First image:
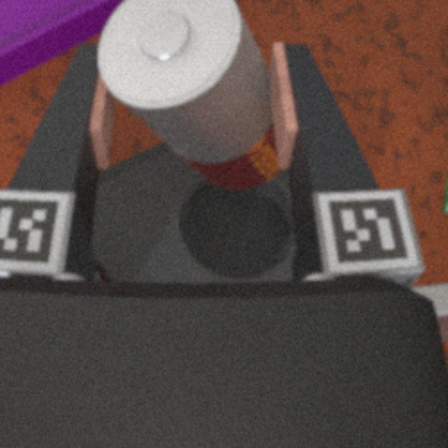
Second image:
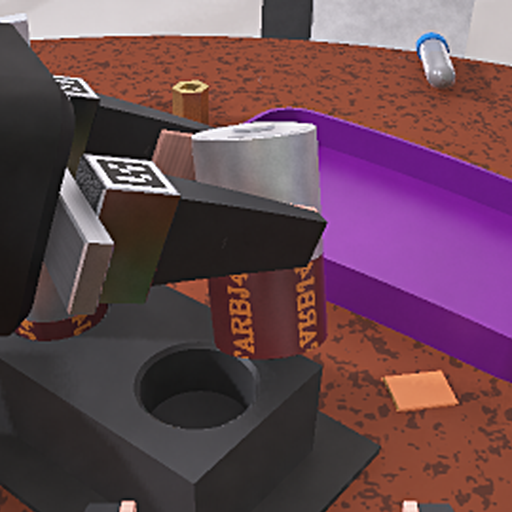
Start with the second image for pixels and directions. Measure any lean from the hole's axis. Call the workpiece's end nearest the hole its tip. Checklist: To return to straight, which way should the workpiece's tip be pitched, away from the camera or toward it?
The tip should be pitched 18.8° away from the camera.

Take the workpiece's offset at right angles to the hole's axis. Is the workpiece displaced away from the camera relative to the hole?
Yes

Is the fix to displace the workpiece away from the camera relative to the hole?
No

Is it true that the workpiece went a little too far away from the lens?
Yes

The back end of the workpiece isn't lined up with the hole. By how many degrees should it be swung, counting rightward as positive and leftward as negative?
+6.2°

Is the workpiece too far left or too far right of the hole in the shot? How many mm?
Right, 21 mm
